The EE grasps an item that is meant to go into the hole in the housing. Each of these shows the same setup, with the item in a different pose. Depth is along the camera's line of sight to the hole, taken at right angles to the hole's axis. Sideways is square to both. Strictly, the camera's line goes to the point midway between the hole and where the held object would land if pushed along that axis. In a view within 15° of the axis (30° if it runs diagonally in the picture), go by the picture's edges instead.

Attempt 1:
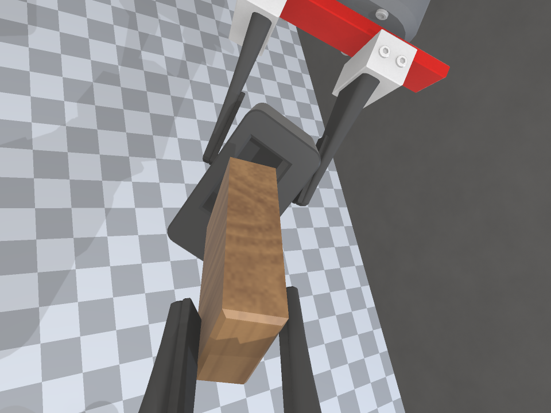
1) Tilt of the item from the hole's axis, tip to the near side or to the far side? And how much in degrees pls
21° to the near side
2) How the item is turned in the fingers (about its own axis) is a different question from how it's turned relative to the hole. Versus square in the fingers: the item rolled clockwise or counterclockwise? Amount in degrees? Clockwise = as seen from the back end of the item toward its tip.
27° clockwise
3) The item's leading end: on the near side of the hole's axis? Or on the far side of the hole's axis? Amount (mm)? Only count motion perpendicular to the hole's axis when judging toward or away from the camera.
3 mm to the near side
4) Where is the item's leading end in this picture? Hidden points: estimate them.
(239, 197)
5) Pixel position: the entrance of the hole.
(244, 186)
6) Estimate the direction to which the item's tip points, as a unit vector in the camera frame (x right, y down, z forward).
[-0.05, -0.67, 0.74]

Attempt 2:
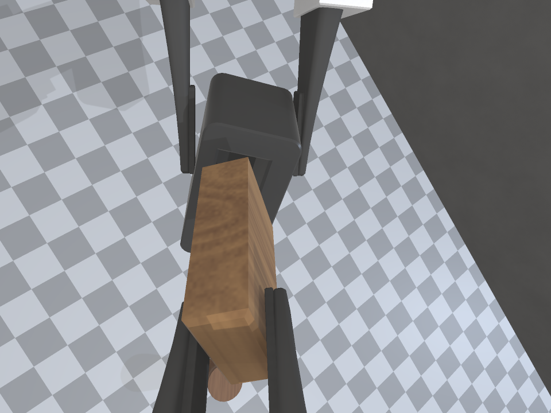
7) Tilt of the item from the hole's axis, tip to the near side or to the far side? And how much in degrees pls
0°
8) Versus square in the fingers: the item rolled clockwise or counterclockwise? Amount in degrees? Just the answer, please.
5° counterclockwise
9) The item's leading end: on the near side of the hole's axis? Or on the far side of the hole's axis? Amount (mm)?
9 mm to the near side
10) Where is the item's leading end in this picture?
(240, 197)
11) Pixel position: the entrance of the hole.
(233, 193)
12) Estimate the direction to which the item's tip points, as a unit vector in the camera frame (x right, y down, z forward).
[-0.05, -0.67, 0.74]

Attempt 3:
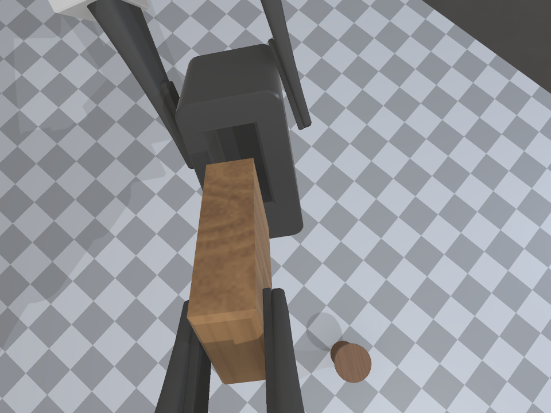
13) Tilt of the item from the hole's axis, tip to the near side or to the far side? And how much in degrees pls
0°
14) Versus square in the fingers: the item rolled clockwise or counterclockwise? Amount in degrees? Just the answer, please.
0°
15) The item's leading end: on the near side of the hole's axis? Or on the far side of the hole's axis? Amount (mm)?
2 mm to the far side
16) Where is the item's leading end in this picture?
(240, 197)
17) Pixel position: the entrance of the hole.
(239, 171)
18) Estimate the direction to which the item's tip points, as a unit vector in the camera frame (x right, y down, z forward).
[-0.05, -0.67, 0.74]

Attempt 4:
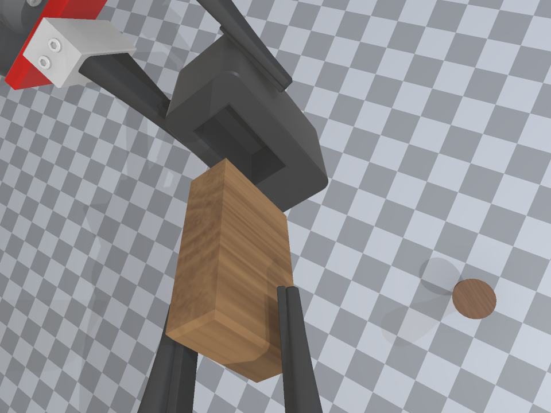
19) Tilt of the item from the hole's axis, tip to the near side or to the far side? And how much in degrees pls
0°
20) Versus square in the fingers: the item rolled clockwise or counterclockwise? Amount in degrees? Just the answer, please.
29° counterclockwise
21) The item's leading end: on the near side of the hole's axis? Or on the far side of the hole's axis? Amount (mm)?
0 mm
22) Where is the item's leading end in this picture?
(241, 197)
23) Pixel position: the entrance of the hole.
(241, 150)
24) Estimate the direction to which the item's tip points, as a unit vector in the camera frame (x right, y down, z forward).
[-0.05, -0.67, 0.74]

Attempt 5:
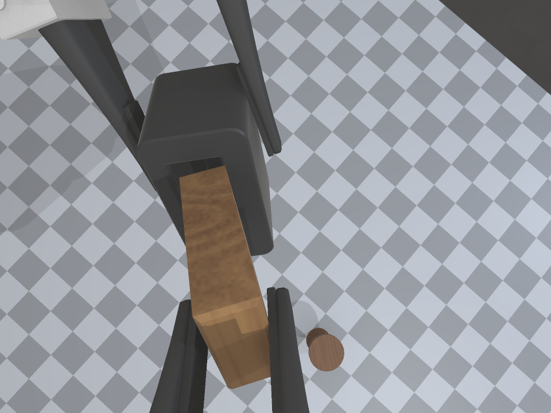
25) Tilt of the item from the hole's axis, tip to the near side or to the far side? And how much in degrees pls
12° to the far side
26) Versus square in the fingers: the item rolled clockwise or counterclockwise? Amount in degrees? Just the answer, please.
1° counterclockwise
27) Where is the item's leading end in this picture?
(214, 207)
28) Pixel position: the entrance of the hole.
(206, 200)
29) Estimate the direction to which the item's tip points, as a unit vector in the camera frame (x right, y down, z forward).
[-0.24, -0.60, 0.77]

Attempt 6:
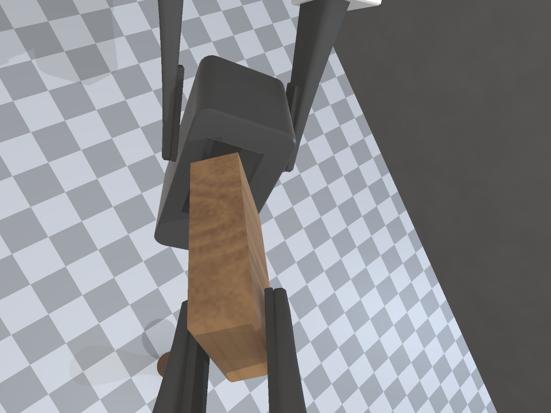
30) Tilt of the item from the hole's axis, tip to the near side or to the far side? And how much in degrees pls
2° to the near side
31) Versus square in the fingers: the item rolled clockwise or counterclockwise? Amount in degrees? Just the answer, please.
3° counterclockwise
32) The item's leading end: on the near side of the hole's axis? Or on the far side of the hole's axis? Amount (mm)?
4 mm to the near side
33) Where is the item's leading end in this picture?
(228, 191)
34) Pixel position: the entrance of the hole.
(218, 186)
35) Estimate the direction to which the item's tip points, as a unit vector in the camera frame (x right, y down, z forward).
[-0.13, -0.72, 0.68]

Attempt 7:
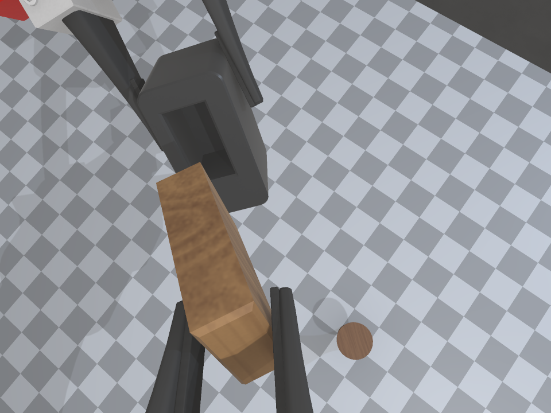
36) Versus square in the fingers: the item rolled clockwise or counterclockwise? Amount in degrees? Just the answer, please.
9° counterclockwise
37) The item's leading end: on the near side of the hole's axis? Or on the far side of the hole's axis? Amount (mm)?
2 mm to the near side
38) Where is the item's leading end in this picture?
(198, 204)
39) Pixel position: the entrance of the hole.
(200, 146)
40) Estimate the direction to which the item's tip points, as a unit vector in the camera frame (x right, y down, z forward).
[-0.34, -0.62, 0.70]

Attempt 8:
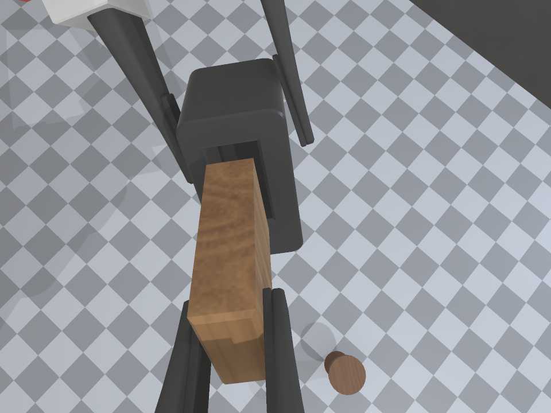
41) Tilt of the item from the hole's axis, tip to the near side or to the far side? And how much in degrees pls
0°
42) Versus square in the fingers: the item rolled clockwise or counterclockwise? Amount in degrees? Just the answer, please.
0°
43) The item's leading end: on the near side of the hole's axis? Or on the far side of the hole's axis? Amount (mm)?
0 mm
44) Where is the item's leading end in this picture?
(240, 197)
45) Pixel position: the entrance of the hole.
(240, 188)
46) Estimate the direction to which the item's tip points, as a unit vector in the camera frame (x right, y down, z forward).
[-0.05, -0.67, 0.74]
